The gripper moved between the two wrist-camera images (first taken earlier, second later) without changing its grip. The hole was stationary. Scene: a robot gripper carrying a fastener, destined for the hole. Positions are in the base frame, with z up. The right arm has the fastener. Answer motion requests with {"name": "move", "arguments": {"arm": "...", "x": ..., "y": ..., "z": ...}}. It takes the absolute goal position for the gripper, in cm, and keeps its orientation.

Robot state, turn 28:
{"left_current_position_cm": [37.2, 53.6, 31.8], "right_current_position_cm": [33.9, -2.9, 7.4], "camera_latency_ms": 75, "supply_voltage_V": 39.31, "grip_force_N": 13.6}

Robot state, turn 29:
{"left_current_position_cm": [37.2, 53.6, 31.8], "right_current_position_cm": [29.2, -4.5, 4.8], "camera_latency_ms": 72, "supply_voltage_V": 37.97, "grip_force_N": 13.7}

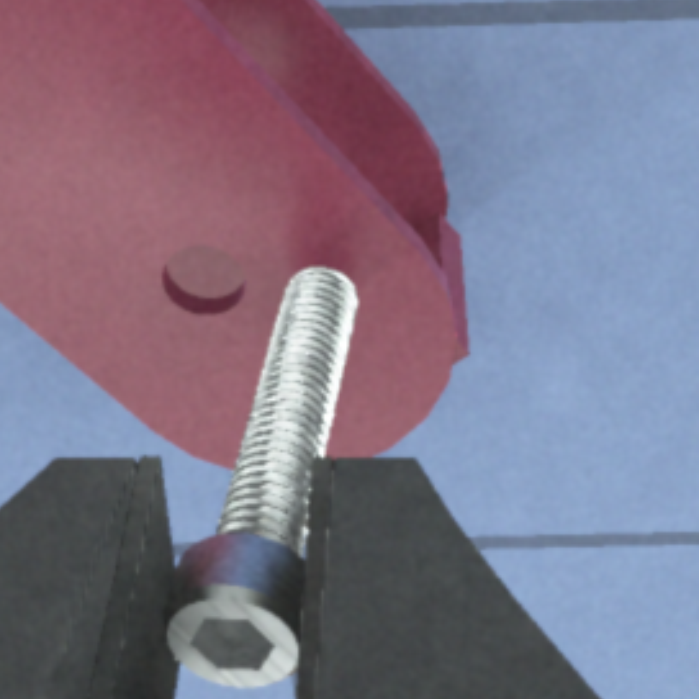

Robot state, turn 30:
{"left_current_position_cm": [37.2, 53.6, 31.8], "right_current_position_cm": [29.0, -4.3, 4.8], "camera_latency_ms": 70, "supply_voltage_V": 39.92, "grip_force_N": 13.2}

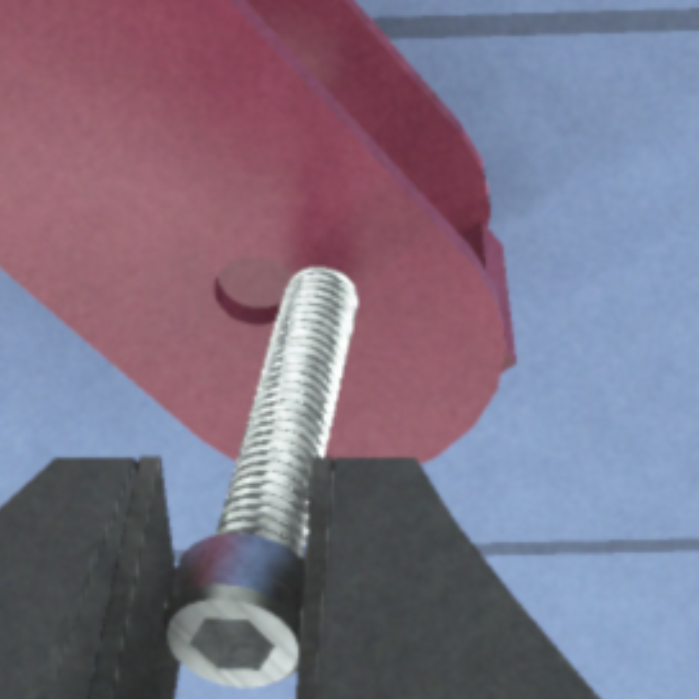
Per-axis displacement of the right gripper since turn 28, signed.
[-4.9, -1.4, -2.6]
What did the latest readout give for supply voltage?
39.92 V
